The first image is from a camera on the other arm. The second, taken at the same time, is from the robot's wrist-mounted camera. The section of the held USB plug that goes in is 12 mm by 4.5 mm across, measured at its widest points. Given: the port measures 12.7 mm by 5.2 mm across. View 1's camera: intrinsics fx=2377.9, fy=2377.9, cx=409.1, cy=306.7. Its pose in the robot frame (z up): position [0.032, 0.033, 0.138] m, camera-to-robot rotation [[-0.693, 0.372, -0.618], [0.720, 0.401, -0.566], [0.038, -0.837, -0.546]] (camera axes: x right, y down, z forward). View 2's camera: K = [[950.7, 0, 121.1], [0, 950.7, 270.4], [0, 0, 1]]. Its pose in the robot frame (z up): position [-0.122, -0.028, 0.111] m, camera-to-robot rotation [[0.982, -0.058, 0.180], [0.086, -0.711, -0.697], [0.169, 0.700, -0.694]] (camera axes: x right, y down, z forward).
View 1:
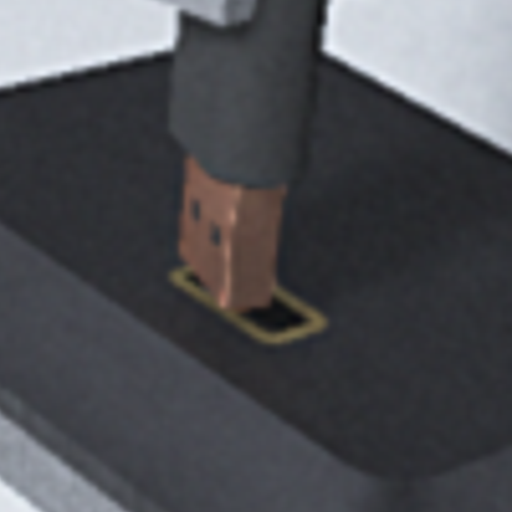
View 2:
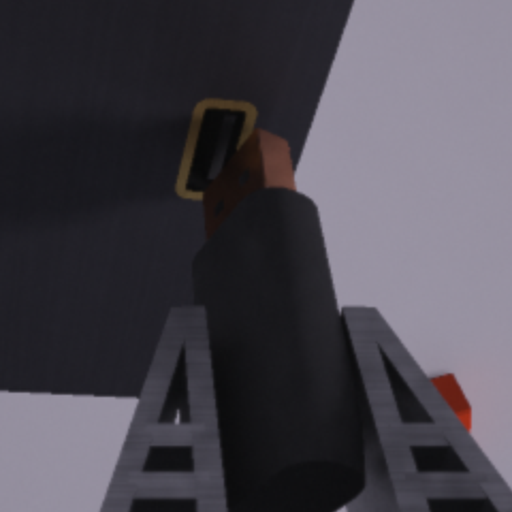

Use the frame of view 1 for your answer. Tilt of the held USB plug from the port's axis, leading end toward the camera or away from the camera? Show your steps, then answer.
If it were straight, the held USB plug would be seen about 62° from end-on
It's seen about 66° from end-on
Its tail end leans 66 - 62 = 4° away from the camera, so its leading end points toward the camera
Answer: toward
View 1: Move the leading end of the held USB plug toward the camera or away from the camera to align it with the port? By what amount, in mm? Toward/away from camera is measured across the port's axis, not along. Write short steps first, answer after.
View 1: leading end at (224, 280), port at (247, 299)
View 2: leading end at (243, 167), port at (214, 152)
Let g be the gap along the axis, d the offset away from view 1's camera, and s the offset to the right in view 1
s ≈ -2.2 mm
In view 1 it looks 1.4 mm out along the axis: 0.88 g + 0.48 d = 1.4
In view 2 it looks 3.0 mm across the axis (right is positive): -0.89 d - 0.45 s = 3.0
Solving: g = 2.8 mm, d = -2.3 mm
Answer: away, 2.3 mm
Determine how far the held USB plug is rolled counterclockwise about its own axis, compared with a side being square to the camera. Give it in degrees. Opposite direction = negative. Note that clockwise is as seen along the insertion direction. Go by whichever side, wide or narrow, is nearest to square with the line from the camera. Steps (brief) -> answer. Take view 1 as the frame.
Across its leading end, its midline runs from (199, 282) to (248, 279)
Square to the camera, that would run from (198, 277) to (249, 283)
So it's rolled about 22° counterclockwise
Answer: 22
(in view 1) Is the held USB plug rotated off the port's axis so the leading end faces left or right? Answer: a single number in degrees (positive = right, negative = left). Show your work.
Leading end at (224, 280)
20 mm back along its center line: (246, 64)
If it were straight, that would be at (245, 70)
The difference has a component of 0.2 px right
At about 11.96 px/mm, that's 0.2 / 11.96 = 0.0 mm
Its tail end leans asin(0.0 / 20) = 0° that way
Answer: 0
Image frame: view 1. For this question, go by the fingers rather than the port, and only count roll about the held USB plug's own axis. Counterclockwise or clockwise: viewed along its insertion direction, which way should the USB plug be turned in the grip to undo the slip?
It should be turned counterclockwise in the grip.
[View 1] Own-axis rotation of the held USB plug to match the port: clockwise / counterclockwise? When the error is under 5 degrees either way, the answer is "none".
counterclockwise
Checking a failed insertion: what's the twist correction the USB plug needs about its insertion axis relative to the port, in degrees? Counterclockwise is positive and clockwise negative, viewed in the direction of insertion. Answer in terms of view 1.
20°
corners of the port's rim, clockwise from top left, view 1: (180, 276), (225, 263), (315, 322), (271, 337)
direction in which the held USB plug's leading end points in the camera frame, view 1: [-0.12, 0.90, 0.41]
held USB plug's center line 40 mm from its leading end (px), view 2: (282, 455)
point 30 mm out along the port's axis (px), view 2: (251, 336)
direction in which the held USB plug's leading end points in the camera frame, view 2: [0.00, -0.73, 0.69]
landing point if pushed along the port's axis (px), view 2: (240, 153)
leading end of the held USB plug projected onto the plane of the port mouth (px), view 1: (221, 308)
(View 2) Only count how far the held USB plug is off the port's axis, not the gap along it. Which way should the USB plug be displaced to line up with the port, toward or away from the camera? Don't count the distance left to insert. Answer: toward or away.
toward
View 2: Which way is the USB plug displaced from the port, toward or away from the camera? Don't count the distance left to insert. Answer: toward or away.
away
